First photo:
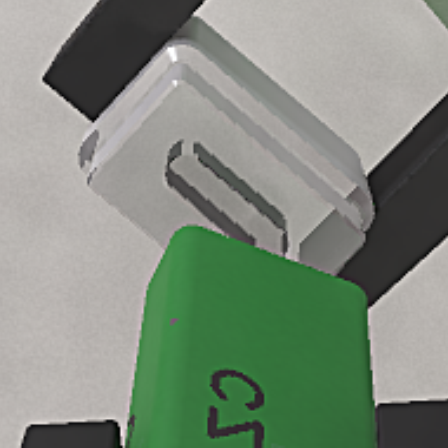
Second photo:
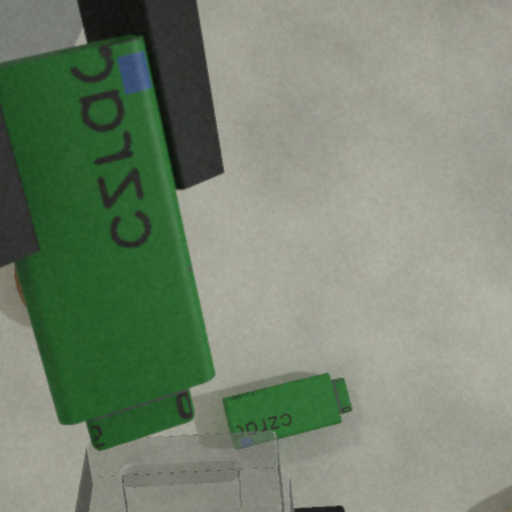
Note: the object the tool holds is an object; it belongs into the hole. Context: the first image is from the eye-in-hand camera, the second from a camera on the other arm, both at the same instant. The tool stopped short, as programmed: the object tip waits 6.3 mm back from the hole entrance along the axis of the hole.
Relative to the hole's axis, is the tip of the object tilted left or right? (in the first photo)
right

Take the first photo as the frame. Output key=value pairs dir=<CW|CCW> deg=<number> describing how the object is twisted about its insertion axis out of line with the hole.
dir=CCW deg=18

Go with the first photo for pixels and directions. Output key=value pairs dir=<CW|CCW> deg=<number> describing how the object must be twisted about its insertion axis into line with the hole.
dir=CW deg=18

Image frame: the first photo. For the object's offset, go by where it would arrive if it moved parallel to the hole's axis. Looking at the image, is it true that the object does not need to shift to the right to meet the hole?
Yes

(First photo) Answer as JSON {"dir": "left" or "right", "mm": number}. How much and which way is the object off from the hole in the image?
{"dir": "right", "mm": 3}

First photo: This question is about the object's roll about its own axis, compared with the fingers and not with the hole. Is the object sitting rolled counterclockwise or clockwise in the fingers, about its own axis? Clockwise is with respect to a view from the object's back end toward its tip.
clockwise

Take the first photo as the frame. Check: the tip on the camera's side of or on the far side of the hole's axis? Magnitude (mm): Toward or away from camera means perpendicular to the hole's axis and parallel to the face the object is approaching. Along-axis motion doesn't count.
far side, 2 mm

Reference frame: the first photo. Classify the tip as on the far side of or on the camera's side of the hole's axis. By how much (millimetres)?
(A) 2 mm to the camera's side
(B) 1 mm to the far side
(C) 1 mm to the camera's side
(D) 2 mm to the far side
D

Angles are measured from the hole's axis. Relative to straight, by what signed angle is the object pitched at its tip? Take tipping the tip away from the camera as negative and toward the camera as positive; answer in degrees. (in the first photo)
+14°

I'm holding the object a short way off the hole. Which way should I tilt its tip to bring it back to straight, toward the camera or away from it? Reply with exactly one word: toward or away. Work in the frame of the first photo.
away
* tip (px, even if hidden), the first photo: (257, 257)
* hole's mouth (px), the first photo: (227, 211)
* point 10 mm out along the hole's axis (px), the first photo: (226, 249)
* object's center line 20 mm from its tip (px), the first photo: (253, 410)
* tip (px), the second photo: (145, 432)
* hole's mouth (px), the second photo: (180, 471)
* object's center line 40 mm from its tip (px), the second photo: (56, 76)
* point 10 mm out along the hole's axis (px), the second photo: (172, 403)
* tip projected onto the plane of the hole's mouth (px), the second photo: (150, 474)
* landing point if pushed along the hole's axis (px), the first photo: (256, 233)

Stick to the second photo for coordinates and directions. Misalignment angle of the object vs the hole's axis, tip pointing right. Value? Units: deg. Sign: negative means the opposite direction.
6

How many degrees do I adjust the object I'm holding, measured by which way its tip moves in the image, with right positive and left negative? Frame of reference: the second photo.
-6°
